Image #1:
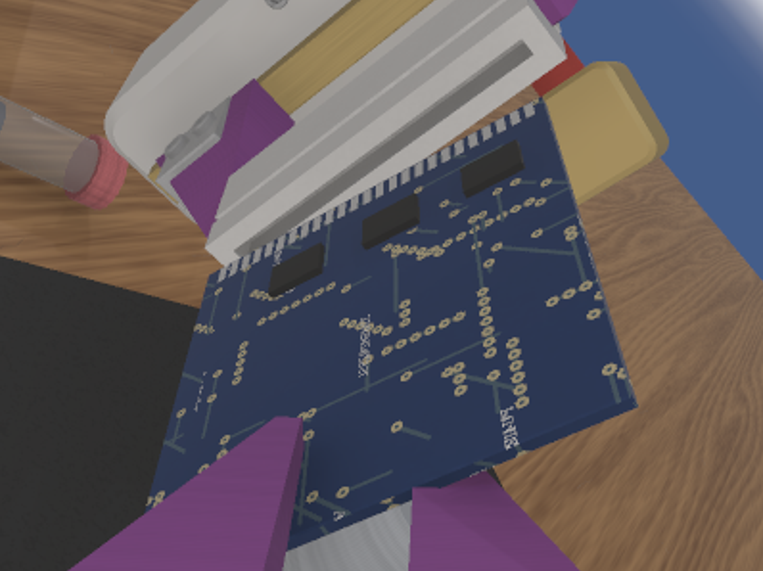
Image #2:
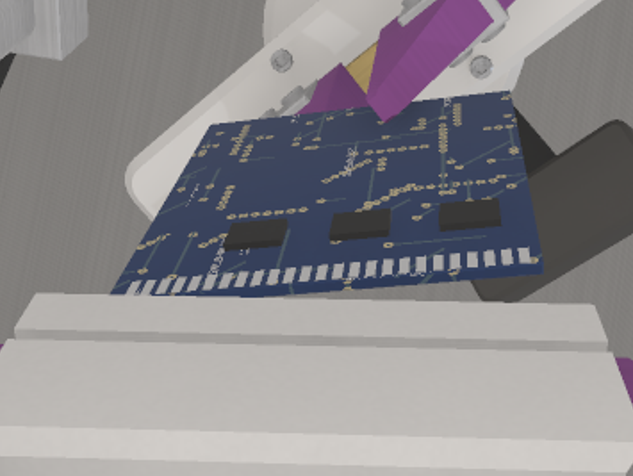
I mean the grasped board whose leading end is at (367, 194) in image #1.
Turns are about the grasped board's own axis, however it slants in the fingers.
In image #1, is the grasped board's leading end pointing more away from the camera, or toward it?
away

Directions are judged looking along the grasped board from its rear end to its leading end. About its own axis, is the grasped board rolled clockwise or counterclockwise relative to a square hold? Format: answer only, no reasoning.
counterclockwise

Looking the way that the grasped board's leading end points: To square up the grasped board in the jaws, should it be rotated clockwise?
yes

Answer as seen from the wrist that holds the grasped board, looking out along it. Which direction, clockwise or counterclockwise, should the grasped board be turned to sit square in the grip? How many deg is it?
clockwise, 31°
